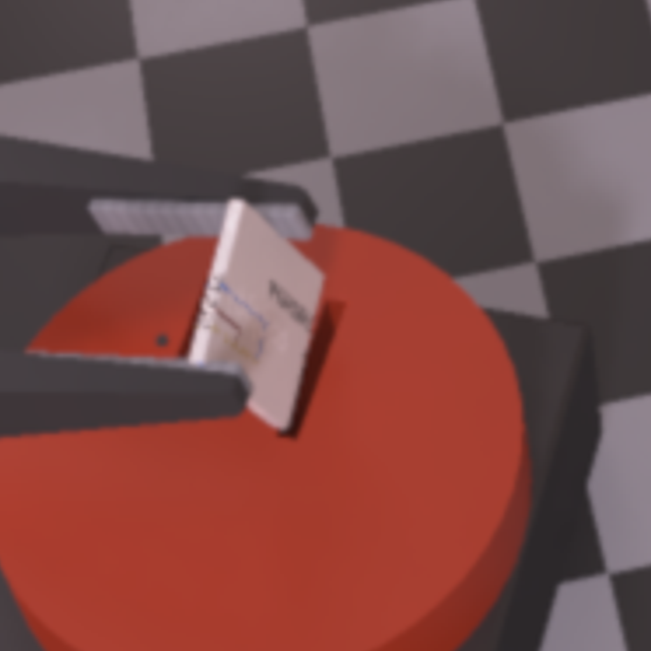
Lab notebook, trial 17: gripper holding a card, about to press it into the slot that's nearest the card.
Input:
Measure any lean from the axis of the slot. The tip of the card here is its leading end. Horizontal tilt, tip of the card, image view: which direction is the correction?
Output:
Left
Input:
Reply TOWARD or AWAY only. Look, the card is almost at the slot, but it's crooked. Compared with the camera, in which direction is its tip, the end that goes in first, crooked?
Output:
AWAY
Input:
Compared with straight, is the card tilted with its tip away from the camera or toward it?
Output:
It's tilted with its tip away from the camera.
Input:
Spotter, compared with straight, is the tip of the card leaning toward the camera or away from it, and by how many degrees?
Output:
Away from the camera, 10°
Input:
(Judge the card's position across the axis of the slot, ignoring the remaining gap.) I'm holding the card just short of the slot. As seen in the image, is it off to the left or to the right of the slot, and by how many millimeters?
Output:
To the left, 1.2 mm
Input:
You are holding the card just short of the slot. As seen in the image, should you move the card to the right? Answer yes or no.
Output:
Yes
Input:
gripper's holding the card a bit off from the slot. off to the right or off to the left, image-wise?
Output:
to the left
